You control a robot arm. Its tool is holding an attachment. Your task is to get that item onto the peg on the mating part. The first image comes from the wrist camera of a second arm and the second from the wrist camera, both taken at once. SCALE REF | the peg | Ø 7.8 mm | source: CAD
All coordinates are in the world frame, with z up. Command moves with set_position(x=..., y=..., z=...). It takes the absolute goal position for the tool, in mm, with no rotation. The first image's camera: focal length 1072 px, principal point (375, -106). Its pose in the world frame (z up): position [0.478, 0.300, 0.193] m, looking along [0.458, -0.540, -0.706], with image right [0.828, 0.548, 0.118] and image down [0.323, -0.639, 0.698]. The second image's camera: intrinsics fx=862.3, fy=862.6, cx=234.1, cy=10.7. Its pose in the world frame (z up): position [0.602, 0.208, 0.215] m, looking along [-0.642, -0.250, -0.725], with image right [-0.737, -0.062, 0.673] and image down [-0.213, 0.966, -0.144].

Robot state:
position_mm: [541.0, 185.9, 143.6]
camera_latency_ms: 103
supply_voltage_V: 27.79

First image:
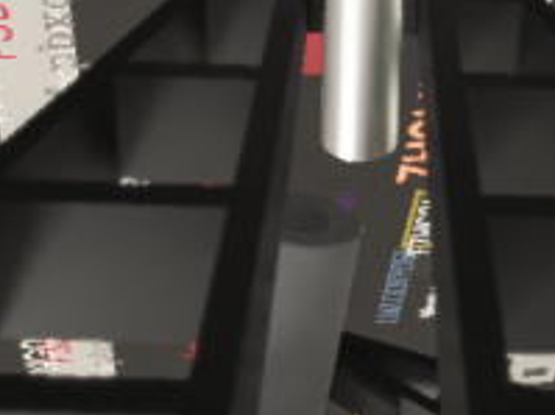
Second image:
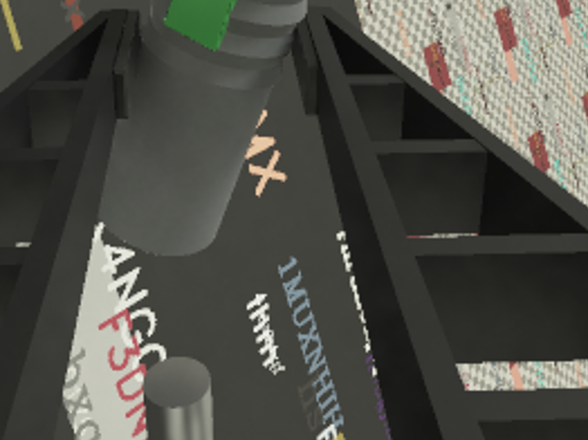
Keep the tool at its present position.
set_position(x=541.0, y=185.9, z=143.6)
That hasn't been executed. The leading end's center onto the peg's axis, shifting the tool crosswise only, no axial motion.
set_position(x=544.5, y=191.3, z=151.2)
